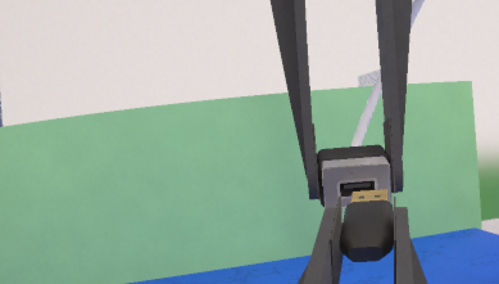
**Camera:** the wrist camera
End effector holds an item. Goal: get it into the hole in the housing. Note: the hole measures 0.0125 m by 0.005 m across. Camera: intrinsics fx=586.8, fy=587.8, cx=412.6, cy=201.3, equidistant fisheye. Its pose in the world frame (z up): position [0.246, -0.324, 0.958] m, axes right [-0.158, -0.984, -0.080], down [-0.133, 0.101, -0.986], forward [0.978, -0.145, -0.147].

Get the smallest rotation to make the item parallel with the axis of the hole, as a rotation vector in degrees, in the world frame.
[-1, 8, 8]

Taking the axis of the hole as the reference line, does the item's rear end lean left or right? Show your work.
Tip at [370, 196]
30 mm back along its center line: [367, 236]
If it were straight, that would be at [380, 221]
The difference has a component of 13.6 px left
At about 3.38 px/mm, that's 13.6 / 3.38 = 4.0 mm
Its rear end leans asin(4.0 / 30) = 8° that way, so its tip points right
Answer: Left

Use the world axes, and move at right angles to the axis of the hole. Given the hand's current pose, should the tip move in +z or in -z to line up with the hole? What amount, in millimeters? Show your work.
Move right ≈ -3.7 mm, along [0.01, -1.00, -0.06]
Move down in the image ≈ -0.3 mm, along [0.13, 0.06, -0.99]
z: -3.7 × -0.06 + -0.3 × -0.99 = 0.5 mm
Answer: +z, 0.5 mm

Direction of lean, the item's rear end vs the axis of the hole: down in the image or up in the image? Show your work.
Tip at [370, 196]
30 mm back along its center line: [367, 236]
If it were straight, that would be at [380, 221]
The difference has a component of 14.2 px down in the image
At about 3.24 px/mm, that's 14.2 / 3.24 = 4.4 mm
Its rear end leans asin(4.4 / 30) = 8° that way, so its tip points up in the image
Answer: Down

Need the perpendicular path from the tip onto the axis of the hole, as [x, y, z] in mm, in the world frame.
[-0.1, 3.7, 0.5]

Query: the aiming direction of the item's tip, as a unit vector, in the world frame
[0.95, -0.14, 0.26]
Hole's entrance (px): [357, 188]
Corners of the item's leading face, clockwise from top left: [352, 191], [387, 189], [388, 201], [353, 203]
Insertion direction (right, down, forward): [-0.17, -0.26, 0.95]

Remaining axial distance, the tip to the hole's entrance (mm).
Unclear when looking along the axis: probably 5 to 27 mm. A side view would settle it.
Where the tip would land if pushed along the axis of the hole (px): [367, 189]
